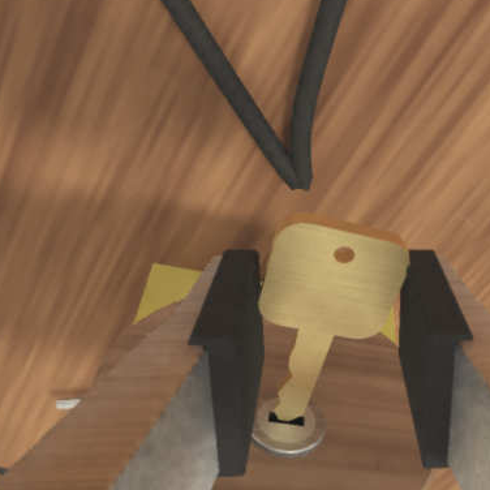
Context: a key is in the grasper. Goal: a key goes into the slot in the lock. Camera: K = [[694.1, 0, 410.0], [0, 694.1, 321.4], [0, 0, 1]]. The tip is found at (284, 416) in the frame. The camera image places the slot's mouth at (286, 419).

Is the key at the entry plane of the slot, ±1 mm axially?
yes
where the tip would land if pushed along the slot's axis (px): (283, 416)
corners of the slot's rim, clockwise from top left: (269, 411), (304, 416), (304, 426), (268, 422)
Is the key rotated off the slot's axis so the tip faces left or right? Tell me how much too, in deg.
3° left
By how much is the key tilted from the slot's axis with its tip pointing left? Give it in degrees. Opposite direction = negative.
+3
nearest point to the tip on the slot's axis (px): (286, 418)
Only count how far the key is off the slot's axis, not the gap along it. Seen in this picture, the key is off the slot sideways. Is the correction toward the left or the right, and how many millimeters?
Toward the right, 0.8 mm
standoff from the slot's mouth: 0.2 mm
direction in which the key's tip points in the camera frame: [-0.34, 0.71, 0.62]
